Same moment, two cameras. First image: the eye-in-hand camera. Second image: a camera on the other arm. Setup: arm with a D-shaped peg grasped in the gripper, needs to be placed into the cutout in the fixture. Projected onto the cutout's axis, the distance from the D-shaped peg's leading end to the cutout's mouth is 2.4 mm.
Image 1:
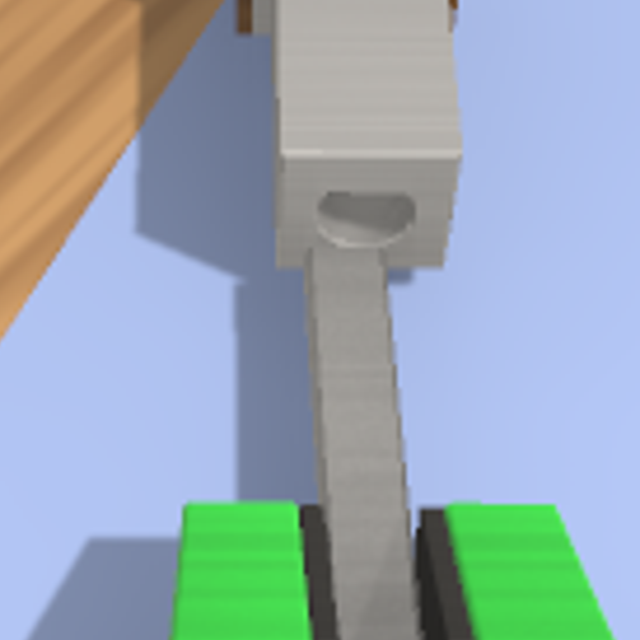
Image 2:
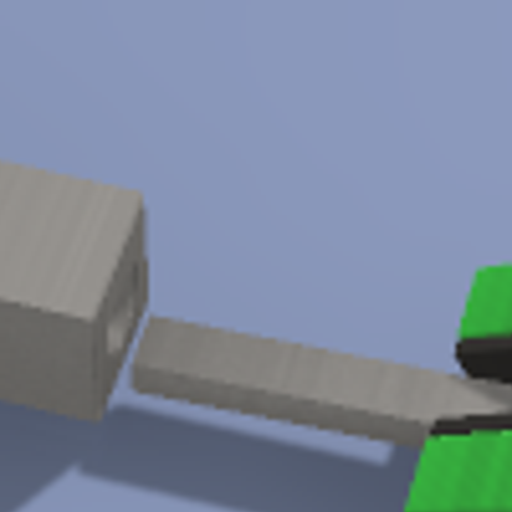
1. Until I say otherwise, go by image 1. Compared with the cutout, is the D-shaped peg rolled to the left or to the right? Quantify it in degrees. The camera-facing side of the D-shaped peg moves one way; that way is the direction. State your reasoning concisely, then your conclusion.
Across its tip, its midline runs from (303, 261) to (385, 261)
Matched to the cutout, that would run from (303, 262) to (385, 261)
So it's rolled about 1° to the right
Final answer: 1° right
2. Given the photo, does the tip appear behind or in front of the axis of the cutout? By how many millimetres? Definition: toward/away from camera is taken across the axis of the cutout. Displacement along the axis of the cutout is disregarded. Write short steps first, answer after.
Image 1: tip at (344, 261), cutout at (365, 215)
Image 2: tip at (141, 353), cutout at (122, 309)
Let g be the gap along the axis, d the offset away from image 1's camera, and s the offset to the right in image 1
s ≈ -2.2 mm
In image 1 it looks 4.2 mm out along the axis: 0.75 g + 0.66 d + 0.01 s = 4.2
In image 2 it looks 2.8 mm out along the axis: 0.98 g + 0.19 d + 0.12 s = 2.8
Solving: g = 2.4 mm, d = 3.6 mm
Final answer: 3.6 mm behind
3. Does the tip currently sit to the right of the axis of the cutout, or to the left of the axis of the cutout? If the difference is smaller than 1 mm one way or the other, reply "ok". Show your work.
Tip at (344, 261), cutout at (365, 215)
Gap along the axis ≈ 2.4 mm
Pushed straight in, it lands at (343, 242)
Its miss has a component of 23.4 px to the left
Scale that way ≈ 10.55 px/mm
Offset = 23.4 / 10.55 = 2.2 mm
Final answer: left
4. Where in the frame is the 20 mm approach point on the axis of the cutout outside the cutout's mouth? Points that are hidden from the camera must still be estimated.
(374, 387)
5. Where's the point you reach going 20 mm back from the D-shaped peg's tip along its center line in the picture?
(357, 431)
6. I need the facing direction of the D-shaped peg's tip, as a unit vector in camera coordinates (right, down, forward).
[-0.02, -0.82, 0.57]
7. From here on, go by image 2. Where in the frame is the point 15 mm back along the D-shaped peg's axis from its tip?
(287, 382)
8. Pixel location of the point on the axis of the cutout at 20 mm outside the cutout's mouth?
(318, 354)
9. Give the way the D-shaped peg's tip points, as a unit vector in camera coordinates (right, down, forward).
[-0.97, -0.20, 0.15]
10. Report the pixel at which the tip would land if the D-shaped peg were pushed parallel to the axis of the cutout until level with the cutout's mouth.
(118, 348)
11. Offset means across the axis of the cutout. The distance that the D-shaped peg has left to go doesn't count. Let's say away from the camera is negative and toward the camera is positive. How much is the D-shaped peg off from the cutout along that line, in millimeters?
-2.0 mm
